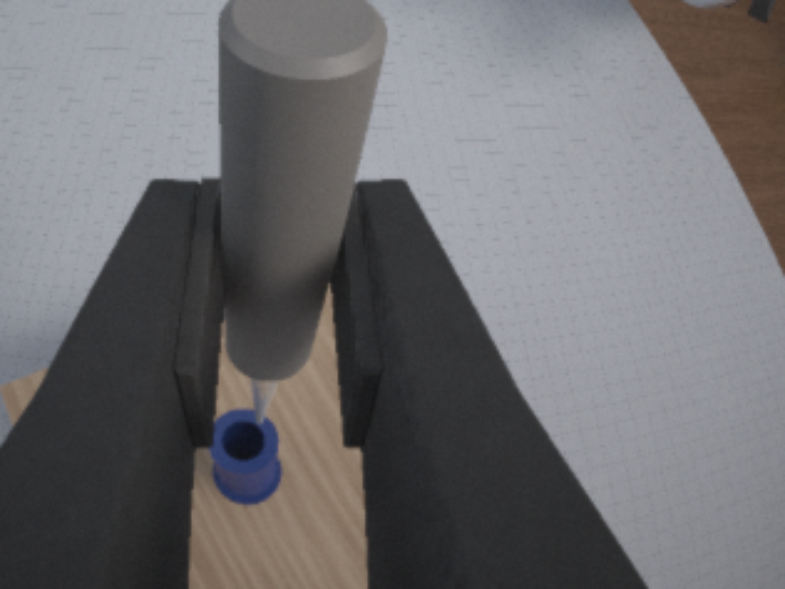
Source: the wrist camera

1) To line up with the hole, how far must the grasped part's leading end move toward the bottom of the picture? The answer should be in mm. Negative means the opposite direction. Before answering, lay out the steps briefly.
Bottom at (259, 420), hole at (243, 440)
Gap along the axis ≈ 10.5 mm
Pushed straight in, it lands at (259, 431)
Its miss has a component of 9.3 px toward the top of the picture
Scale that way ≈ 4.15 px/mm
Offset = 9.3 / 4.15 = 2.2 mm
So: 2.2

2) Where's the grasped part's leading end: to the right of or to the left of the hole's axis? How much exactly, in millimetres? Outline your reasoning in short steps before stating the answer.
Bottom at (259, 420), hole at (243, 440)
Gap along the axis ≈ 10.5 mm
Pushed straight in, it lands at (259, 431)
Its miss has a component of 16.0 px to the right
Scale that way ≈ 4.5 px/mm
Offset = 16.0 / 4.5 = 3.6 mm
So: right, 3.6 mm

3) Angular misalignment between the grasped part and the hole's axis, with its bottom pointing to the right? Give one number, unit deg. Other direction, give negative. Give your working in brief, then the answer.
Bottom at (259, 420)
50 mm back along its center line: (271, 320)
If it were straight, that would be at (259, 331)
The difference has a component of 11.7 px to the right
At about 7.36 px/mm, that's 11.7 / 7.36 = 1.6 mm
Its rear end leans asin(1.6 / 50) = 2° that way, so its bottom points to the left
So: -2

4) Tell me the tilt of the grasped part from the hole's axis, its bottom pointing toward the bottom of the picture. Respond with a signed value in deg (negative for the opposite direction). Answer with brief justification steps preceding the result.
Bottom at (259, 420)
50 mm back along its center line: (271, 320)
If it were straight, that would be at (259, 331)
The difference has a component of 11.8 px toward the top of the picture
At about 6.58 px/mm, that's 11.8 / 6.58 = 1.8 mm
Its rear end leans asin(1.8 / 50) = 2° that way, so its bottom points toward the bottom of the picture
So: 2
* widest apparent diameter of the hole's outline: 43 px
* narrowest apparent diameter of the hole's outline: 40 px
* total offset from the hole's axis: 4.2 mm
